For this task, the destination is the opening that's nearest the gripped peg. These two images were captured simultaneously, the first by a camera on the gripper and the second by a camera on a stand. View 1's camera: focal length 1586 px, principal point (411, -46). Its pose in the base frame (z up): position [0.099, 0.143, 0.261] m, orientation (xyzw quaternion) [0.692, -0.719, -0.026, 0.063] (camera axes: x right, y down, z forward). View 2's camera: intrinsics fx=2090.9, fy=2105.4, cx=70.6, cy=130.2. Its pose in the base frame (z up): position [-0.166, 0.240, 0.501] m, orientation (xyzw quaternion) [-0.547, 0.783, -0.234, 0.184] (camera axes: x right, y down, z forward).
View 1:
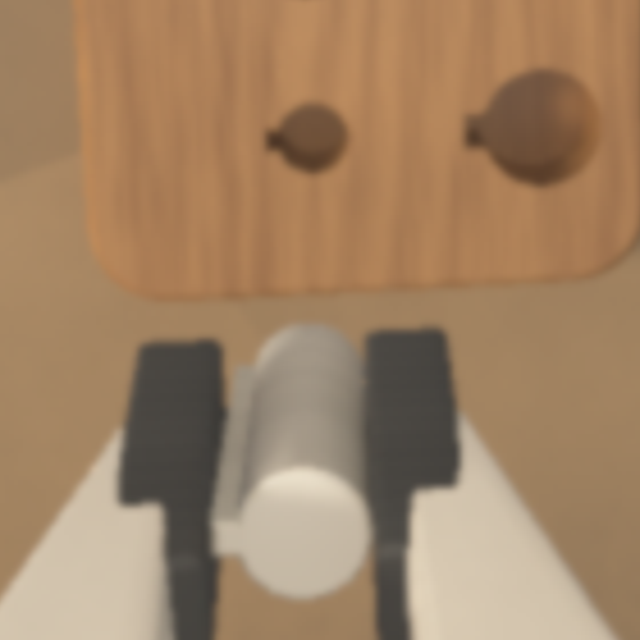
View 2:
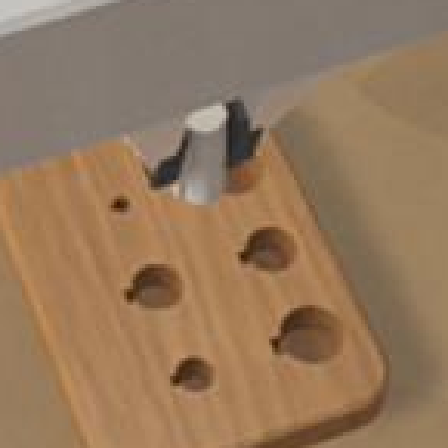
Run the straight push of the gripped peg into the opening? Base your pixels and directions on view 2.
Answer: Yes. It's lined up and straight, so guide it straight in.
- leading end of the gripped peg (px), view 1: (309, 375)
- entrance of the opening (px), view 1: (313, 138)
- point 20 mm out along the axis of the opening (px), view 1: (312, 179)
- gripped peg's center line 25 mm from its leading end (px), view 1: (303, 524)
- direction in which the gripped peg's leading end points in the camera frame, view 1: [-0.05, -0.12, 0.99]
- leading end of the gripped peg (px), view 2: (202, 188)
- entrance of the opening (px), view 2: (195, 373)
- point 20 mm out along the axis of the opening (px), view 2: (196, 332)
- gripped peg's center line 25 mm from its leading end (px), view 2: (204, 118)
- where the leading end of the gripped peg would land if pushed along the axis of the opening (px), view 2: (195, 372)
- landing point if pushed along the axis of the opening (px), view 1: (314, 137)

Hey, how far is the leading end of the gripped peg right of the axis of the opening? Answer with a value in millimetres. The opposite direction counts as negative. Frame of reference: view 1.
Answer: 0

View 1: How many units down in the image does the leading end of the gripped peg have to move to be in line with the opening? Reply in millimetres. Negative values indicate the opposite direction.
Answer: 0
